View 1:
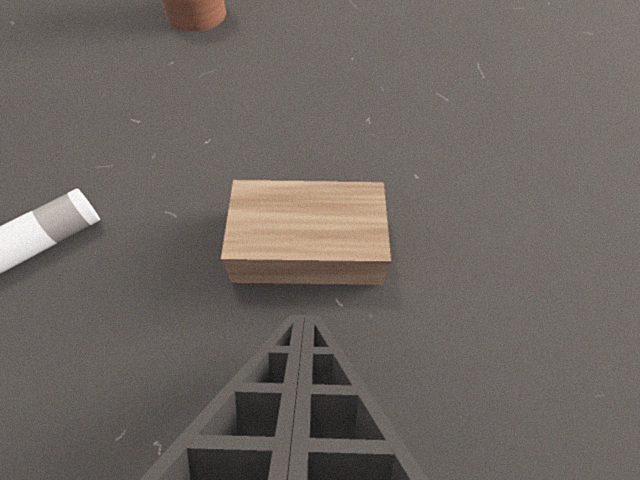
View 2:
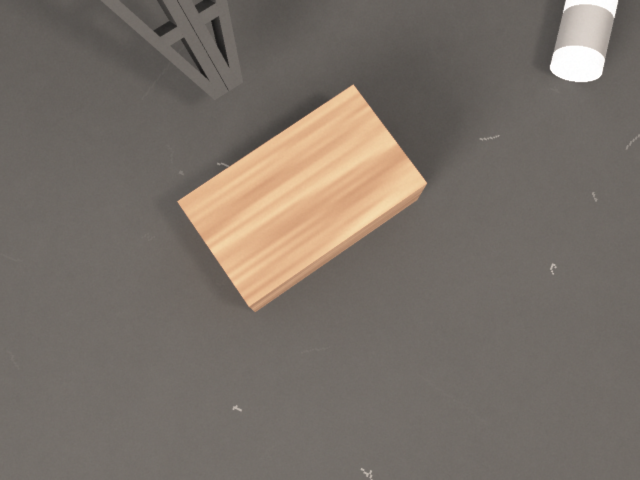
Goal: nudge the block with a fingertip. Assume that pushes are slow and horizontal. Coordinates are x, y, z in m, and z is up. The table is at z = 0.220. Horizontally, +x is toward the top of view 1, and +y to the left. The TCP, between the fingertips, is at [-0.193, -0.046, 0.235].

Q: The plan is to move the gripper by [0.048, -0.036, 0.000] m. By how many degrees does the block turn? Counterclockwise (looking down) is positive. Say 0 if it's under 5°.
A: 34

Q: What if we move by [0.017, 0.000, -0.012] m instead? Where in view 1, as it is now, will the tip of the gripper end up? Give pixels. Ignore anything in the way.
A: [306, 295]

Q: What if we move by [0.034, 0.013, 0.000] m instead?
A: [272, 244]
